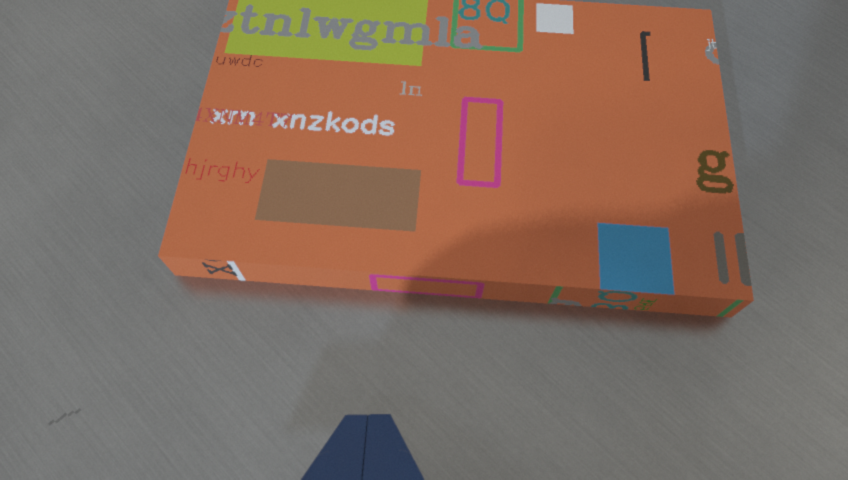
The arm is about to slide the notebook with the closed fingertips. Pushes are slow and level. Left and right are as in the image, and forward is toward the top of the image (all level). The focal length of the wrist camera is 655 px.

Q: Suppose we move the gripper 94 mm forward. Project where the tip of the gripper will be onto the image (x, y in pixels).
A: [381, 80]

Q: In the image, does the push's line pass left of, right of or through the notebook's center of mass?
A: Left of it

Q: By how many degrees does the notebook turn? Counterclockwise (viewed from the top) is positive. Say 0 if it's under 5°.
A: -32
